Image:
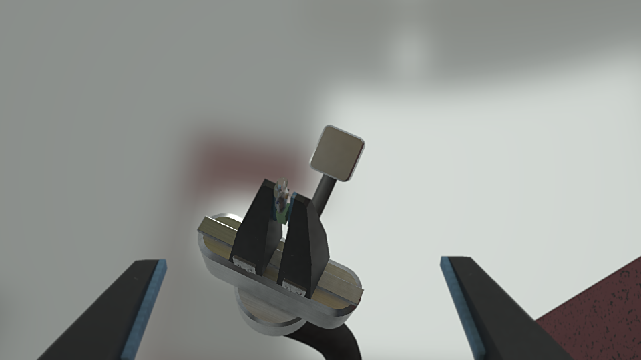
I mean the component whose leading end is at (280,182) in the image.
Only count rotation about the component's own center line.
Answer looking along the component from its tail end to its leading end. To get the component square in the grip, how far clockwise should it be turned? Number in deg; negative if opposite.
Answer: -6
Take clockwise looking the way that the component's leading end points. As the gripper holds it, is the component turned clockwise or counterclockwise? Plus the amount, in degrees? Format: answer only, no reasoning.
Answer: clockwise, 6 degrees
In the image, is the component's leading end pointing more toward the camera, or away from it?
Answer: toward
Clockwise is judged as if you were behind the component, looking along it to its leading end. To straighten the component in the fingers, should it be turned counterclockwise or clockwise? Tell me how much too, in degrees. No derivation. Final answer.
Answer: counterclockwise, 6 degrees
